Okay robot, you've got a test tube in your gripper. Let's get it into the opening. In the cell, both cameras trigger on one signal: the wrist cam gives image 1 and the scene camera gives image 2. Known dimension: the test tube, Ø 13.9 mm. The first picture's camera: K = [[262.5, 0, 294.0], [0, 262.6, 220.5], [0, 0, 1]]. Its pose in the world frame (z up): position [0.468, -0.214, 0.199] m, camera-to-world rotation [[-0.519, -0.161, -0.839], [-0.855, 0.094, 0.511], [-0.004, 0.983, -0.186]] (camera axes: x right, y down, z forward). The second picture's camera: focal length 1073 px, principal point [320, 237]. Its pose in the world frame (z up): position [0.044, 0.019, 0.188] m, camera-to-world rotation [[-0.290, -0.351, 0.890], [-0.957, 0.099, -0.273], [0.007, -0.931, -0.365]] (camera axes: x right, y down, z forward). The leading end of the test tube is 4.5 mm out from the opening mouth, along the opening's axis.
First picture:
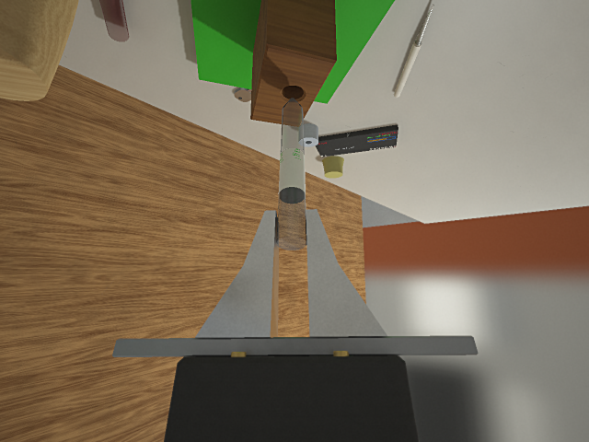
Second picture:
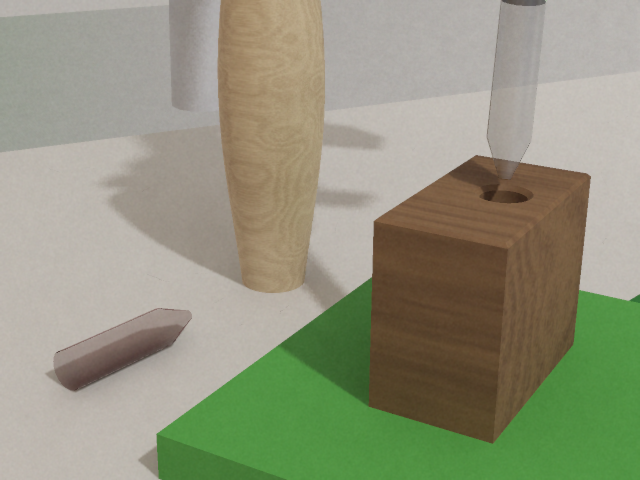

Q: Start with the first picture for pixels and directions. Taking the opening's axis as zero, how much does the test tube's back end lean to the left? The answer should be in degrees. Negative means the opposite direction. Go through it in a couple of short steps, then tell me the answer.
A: Tip at [292, 100]
50 mm back along its center line: [292, 150]
If it were straight, that would be at [292, 168]
The difference has a component of 0.0 px to the left
At about 1.61 px/mm, that's 0.0 / 1.61 = 0.0 mm
Its back end leans asin(0.0 / 50) = 0° that way
So: 0
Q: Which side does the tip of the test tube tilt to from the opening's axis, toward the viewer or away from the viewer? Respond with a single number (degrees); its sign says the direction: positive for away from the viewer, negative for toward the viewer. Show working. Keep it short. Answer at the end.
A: If it were straight, the test tube would be seen about 55° from end-on
It's seen about 32° from end-on
Its back end leans 55 - 32 = 23° toward the viewer, so its tip points away from the viewer
So: 23
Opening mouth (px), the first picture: [292, 94]
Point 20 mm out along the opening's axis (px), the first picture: [292, 120]
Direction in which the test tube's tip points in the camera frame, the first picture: [0.00, -0.84, 0.54]
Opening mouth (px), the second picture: [503, 193]
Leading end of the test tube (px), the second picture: [504, 179]
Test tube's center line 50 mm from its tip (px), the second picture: [521, 19]
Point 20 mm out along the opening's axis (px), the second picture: [508, 131]
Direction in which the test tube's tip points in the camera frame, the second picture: [-0.10, 0.99, 0.00]
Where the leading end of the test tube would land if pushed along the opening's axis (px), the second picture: [503, 193]
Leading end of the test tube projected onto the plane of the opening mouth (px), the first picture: [292, 94]
